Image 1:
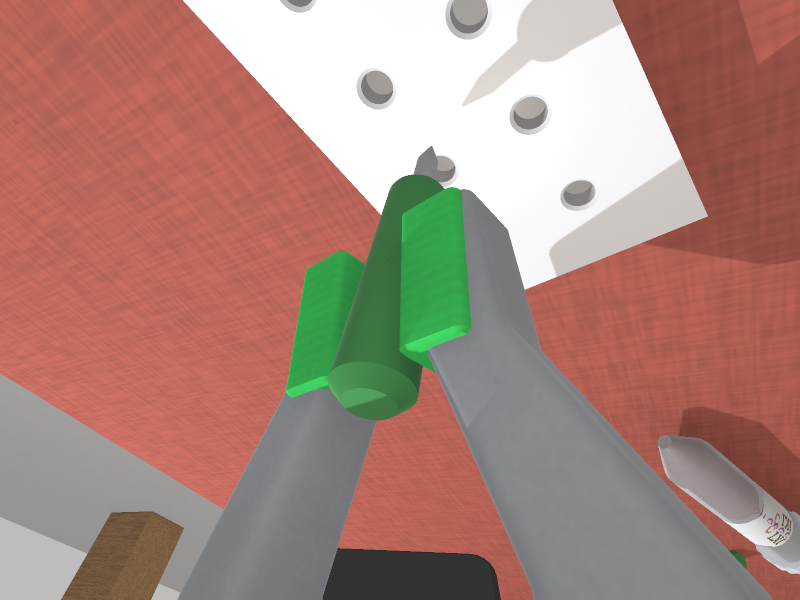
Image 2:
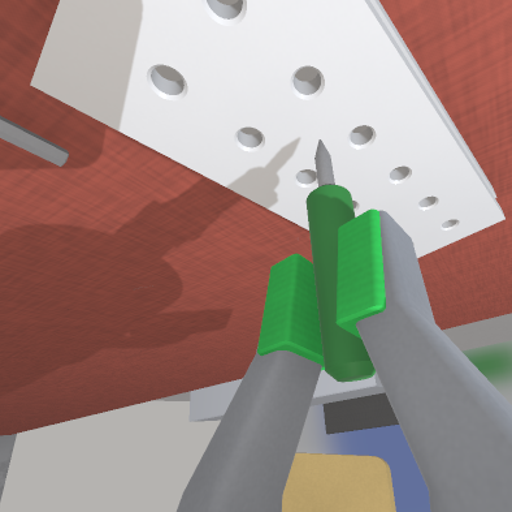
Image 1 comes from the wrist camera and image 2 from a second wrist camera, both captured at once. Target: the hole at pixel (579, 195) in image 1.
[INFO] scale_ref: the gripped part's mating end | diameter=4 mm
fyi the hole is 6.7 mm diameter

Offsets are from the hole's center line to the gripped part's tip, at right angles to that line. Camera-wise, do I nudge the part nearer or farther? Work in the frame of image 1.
farther

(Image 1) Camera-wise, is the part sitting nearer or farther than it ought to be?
nearer

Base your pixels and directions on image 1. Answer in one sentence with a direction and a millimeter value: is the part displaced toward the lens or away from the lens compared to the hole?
It is displaced 17.7 mm toward the lens.

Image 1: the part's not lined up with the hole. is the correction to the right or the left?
to the right
